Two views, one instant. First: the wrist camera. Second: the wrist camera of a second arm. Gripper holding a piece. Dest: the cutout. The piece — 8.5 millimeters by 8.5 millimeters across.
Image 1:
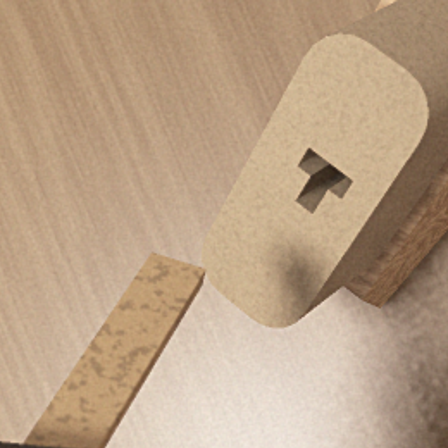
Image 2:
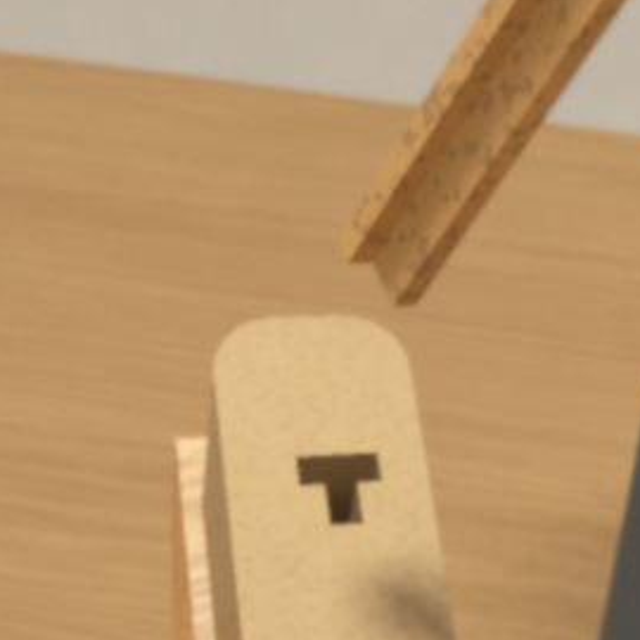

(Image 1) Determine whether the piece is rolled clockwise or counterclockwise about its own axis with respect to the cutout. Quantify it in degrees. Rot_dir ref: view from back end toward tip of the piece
14° counterclockwise

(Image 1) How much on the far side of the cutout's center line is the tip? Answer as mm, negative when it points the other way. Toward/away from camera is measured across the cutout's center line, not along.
0.9

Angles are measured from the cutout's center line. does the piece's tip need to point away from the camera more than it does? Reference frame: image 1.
no

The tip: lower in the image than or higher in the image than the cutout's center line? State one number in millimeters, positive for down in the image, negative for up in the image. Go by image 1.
0.4

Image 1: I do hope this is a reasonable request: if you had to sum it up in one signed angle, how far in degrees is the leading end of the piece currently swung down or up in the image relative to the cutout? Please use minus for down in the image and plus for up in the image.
+15°

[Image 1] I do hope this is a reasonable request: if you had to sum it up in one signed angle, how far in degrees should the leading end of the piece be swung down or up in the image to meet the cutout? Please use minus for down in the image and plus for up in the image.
-15°
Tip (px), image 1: [174, 282]
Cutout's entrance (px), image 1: [317, 186]
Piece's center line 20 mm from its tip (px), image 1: [127, 357]
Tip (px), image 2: [387, 274]
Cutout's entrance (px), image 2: [341, 488]
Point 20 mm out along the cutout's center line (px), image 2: [360, 393]
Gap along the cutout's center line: 42.7 mm
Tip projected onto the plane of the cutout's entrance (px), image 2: [342, 495]
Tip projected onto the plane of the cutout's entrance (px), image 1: [314, 190]

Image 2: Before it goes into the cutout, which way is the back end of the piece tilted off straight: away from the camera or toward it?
The back end is tilted 5° away from the camera.

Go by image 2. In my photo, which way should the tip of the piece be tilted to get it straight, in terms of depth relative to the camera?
Away from the camera
